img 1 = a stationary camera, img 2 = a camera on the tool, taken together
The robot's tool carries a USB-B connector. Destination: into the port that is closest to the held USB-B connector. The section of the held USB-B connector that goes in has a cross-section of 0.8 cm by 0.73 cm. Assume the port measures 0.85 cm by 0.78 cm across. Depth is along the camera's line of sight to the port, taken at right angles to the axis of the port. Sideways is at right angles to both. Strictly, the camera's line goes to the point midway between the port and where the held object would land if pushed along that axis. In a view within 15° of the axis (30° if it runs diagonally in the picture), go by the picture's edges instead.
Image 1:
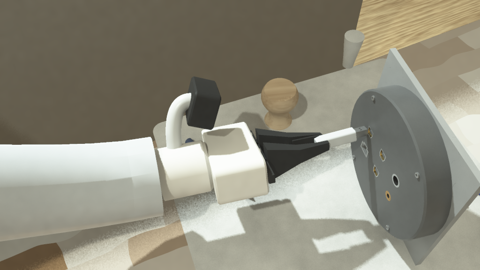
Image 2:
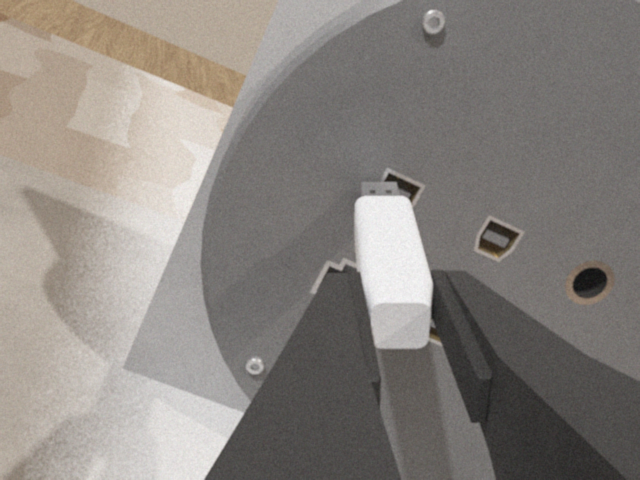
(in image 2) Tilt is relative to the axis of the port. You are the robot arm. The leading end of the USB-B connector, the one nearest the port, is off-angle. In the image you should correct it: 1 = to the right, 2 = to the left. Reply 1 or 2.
2
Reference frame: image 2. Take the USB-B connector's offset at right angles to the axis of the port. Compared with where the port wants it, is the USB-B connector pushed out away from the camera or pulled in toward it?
Pulled in
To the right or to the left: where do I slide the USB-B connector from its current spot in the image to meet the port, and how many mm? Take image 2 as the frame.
To the right, 4.2 mm
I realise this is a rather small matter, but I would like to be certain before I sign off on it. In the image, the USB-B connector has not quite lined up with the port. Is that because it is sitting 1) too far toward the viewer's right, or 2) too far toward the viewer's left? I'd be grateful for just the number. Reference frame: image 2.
2
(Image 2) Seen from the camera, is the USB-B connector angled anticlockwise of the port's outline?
Yes
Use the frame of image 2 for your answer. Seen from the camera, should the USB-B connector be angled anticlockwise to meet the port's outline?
No
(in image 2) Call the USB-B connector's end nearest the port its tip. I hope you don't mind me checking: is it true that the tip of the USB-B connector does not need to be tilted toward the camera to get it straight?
Yes
